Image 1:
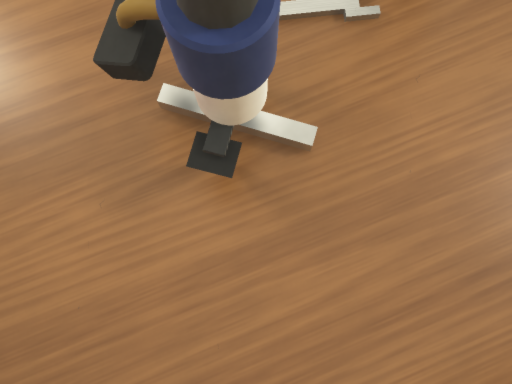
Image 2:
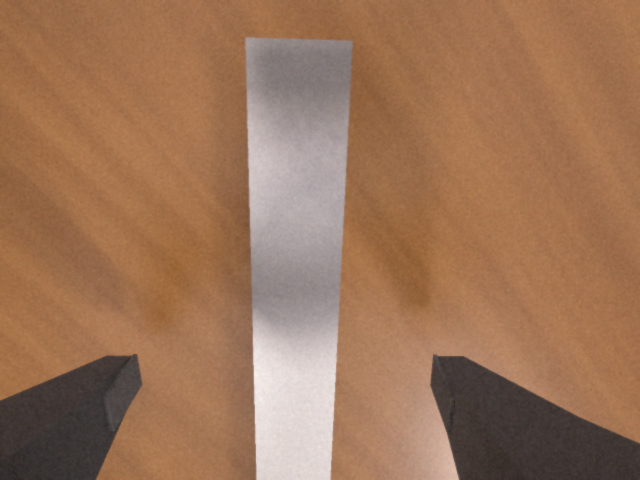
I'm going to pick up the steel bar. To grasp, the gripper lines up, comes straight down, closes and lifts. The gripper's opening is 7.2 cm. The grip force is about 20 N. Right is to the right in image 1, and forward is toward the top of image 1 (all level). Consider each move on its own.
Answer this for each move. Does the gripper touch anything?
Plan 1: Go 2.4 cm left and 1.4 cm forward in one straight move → No.
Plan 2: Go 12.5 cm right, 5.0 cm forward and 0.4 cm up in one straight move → Yes.
